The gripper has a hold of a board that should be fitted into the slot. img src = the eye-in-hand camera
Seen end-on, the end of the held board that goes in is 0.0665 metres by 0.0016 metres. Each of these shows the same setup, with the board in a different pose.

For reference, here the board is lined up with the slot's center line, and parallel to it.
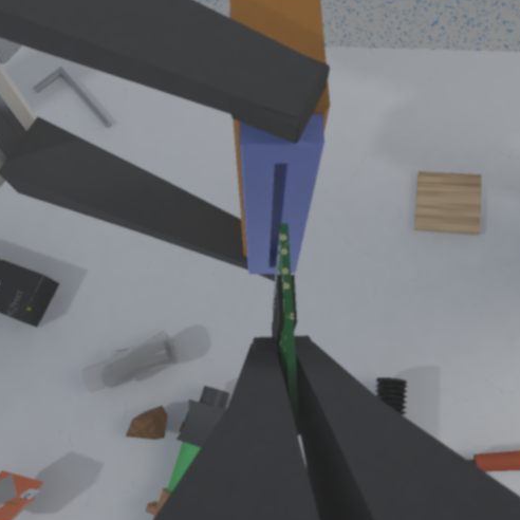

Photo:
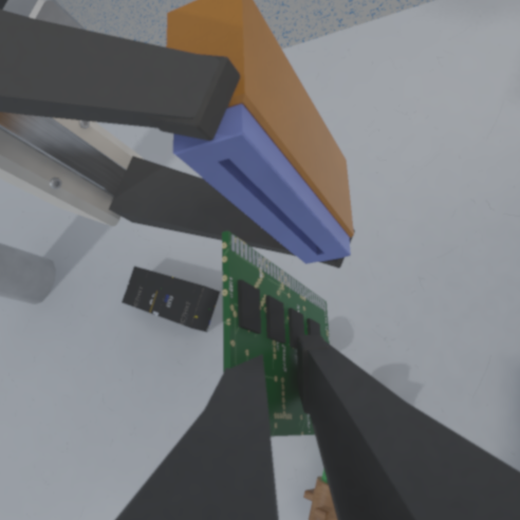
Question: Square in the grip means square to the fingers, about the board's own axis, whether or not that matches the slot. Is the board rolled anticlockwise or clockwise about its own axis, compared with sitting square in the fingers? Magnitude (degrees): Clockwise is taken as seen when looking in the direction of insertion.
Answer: anticlockwise, 25.4 degrees
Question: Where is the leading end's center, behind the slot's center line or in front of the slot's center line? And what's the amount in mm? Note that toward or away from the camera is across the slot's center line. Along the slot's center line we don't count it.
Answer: in front, 0.1 mm
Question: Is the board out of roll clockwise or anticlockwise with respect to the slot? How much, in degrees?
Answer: 0.0 degrees
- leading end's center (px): (285, 273)

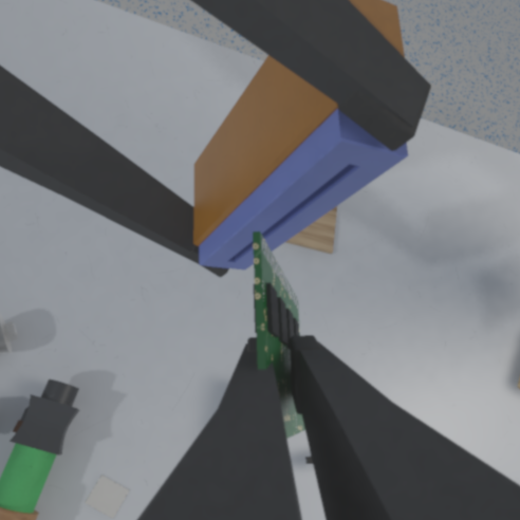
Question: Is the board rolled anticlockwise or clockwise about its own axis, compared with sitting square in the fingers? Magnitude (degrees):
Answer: anticlockwise, 11.0 degrees
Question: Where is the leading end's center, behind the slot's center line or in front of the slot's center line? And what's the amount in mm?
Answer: behind, 2.6 mm
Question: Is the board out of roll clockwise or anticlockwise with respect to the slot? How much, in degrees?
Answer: anticlockwise, 36.7 degrees
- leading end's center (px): (280, 273)

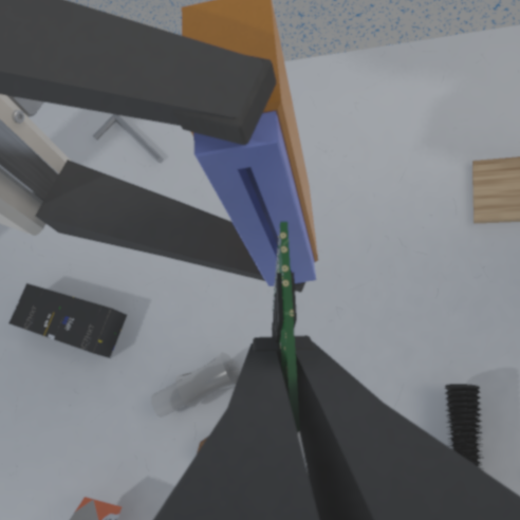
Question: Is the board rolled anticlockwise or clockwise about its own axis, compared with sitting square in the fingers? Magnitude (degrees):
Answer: 0.0 degrees
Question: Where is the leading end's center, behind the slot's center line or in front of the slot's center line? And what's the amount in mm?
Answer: behind, 3.6 mm
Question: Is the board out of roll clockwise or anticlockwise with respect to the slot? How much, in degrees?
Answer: clockwise, 11.2 degrees
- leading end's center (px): (278, 274)

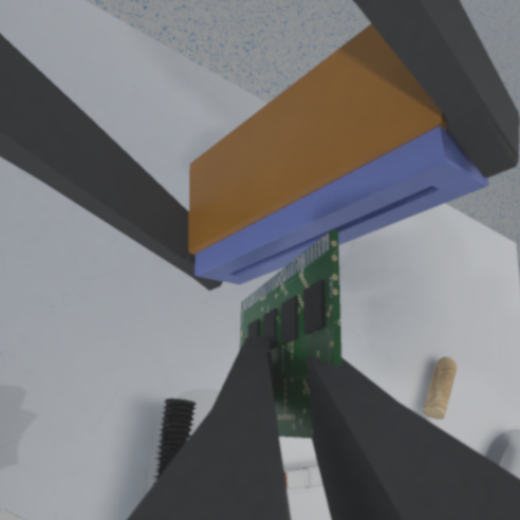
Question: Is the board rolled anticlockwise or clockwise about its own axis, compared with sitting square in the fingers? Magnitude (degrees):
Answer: clockwise, 18.3 degrees
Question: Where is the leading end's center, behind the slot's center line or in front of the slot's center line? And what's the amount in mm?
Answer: behind, 10.5 mm
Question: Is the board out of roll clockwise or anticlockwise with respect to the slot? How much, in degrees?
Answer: anticlockwise, 21.8 degrees
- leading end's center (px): (278, 273)
